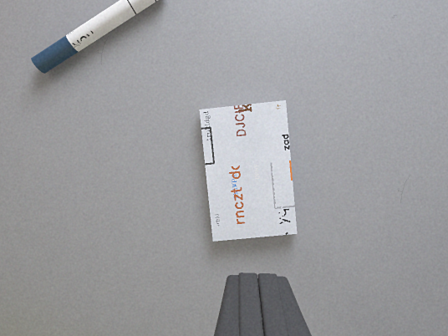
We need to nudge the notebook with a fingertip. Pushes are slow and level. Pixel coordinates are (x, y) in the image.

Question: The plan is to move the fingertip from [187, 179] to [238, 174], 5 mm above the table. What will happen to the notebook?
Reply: It slides along with almost no turn.
